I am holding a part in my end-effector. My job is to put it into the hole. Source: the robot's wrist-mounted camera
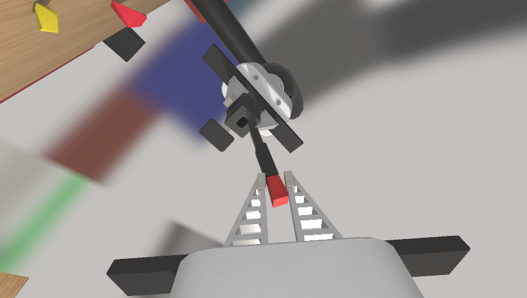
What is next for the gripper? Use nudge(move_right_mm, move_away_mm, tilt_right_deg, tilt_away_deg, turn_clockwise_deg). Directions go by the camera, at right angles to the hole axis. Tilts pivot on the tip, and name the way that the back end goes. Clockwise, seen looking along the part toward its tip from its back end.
nudge(-9.1, -4.2, -19, -16, 48)

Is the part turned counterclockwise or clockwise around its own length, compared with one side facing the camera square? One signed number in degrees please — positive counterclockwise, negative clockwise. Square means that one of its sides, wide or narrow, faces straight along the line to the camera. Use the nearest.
-13
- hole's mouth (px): (242,122)
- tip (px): (253,130)
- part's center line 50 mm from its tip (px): (276,189)
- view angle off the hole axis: 27 degrees
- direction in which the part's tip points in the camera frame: [-0.30, -0.76, 0.57]
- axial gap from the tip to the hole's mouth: 3.4 mm
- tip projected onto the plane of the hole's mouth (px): (253,128)
